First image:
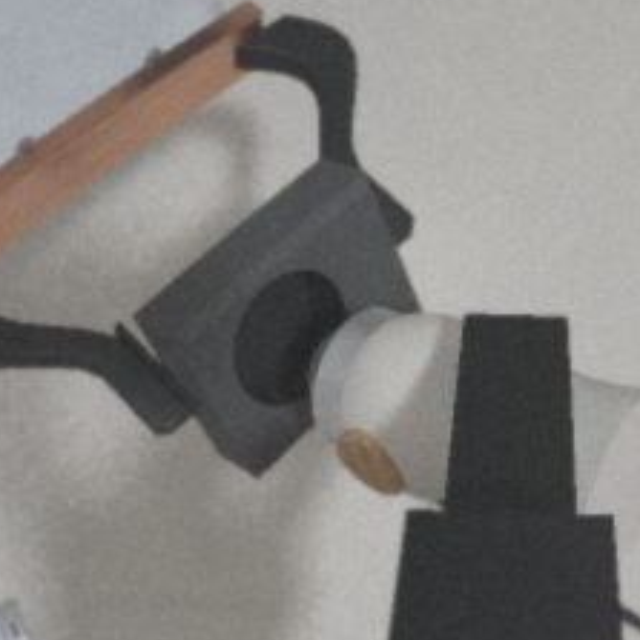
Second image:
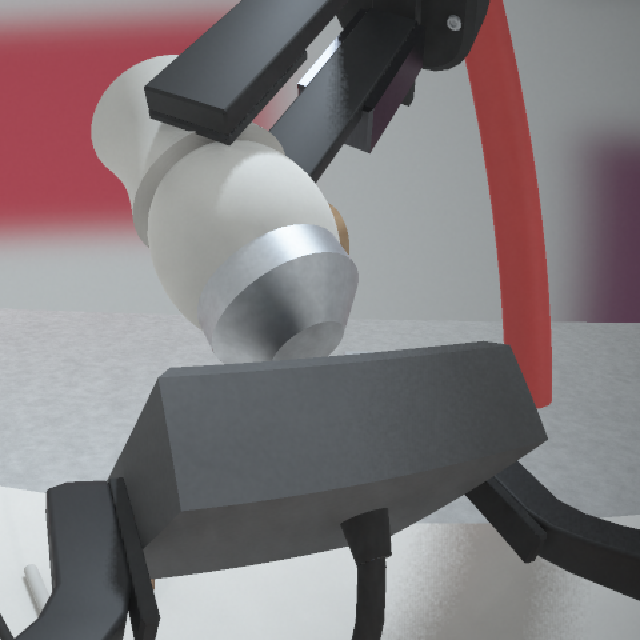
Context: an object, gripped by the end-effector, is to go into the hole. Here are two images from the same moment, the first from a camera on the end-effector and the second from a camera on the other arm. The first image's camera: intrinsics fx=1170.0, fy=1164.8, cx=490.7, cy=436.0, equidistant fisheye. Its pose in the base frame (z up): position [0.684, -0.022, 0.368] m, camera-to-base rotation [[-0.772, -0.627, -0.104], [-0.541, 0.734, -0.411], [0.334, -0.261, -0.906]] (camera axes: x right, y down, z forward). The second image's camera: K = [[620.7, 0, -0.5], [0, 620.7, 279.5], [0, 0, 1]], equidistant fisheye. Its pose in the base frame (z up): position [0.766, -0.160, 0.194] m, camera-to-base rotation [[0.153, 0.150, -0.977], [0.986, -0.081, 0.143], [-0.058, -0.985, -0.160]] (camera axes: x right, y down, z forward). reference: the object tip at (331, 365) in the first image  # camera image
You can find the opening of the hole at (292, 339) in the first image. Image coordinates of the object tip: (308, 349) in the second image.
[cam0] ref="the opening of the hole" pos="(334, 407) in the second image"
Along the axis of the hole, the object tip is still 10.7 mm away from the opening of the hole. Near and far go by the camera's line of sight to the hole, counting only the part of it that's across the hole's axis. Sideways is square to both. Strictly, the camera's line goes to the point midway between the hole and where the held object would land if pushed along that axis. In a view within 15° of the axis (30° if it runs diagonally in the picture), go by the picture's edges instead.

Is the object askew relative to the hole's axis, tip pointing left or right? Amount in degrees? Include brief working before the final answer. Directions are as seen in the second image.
Tip at (308, 349)
50 mm back along its center line: (184, 153)
If it were straight, that would be at (222, 129)
The difference has a component of 44.4 px left
At about 4.94 px/mm, that's 44.4 / 4.94 = 9.0 mm
Its rear end leans asin(9.0 / 50) = 10° that way, so its tip points right
Answer: 10° right
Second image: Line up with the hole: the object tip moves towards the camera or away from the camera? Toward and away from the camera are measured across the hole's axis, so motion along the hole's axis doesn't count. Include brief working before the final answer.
The second image: tip at (308, 349), hole at (334, 407)
The first image: tip at (331, 365), hole at (292, 339)
Let g be the gap along the axis, d the offset away from the second image's camera, and s the offset to the right in the second image
s ≈ -1.1 mm
In the second image it looks 9.5 mm out along the axis: 0.94 g - 0.33 d = 9.5
In the first image it looks 1.2 mm across the axis (down is positive): 0.89 d + 0.46 s = 1.2
Solving: g = 10.8 mm, d = 1.9 mm
Answer: Towards
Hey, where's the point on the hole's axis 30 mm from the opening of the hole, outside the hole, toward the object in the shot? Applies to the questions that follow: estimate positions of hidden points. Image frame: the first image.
(398, 390)
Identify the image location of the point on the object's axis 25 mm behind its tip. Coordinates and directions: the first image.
(441, 408)
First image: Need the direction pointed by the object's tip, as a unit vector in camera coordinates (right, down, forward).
[-0.83, -0.33, 0.45]
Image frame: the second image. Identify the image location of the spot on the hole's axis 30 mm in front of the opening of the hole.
(275, 240)
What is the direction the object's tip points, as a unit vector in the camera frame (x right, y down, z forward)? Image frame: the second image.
[0.18, 0.71, -0.68]
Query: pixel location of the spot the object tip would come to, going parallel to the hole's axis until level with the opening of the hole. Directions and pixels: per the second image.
(328, 414)
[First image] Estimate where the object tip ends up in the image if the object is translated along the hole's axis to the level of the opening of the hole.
(295, 347)
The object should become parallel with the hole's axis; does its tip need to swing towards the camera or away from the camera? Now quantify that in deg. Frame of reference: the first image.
10° away
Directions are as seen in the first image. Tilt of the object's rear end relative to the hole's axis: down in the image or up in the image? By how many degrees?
4° up
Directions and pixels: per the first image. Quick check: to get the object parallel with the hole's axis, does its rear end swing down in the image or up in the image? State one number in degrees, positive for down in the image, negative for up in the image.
4
